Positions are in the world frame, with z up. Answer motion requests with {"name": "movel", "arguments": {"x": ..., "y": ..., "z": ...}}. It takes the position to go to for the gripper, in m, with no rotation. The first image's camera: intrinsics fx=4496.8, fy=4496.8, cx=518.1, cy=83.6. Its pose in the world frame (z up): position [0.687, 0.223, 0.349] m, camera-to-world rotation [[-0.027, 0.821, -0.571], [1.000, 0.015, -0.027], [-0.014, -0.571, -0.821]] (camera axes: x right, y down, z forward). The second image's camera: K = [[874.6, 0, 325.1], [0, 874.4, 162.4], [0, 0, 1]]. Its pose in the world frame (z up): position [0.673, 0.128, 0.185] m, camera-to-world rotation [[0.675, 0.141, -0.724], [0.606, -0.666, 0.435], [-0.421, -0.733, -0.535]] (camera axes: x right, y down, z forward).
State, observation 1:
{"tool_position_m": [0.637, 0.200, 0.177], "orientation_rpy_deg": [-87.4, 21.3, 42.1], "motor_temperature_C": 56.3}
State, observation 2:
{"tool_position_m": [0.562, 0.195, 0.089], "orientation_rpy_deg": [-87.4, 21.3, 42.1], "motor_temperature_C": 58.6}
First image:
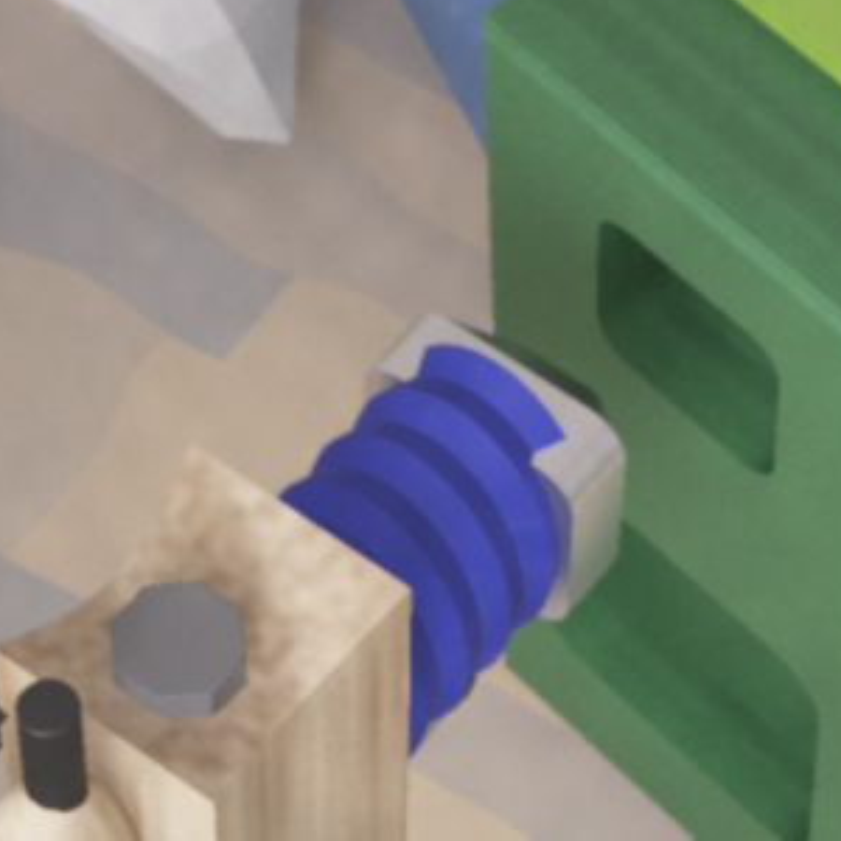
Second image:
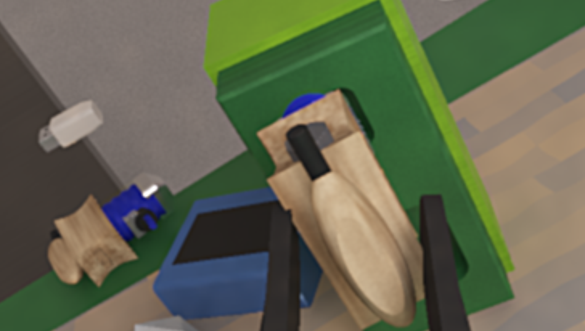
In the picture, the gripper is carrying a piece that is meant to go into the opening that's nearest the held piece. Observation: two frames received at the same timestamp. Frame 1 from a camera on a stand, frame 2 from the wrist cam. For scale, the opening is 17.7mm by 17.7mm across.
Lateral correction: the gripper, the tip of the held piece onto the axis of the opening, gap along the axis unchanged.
{"name": "movel", "arguments": {"x": 0.562, "y": 0.195, "z": 0.081}}
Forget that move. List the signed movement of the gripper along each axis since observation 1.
[-0.075, -0.005, -0.088]
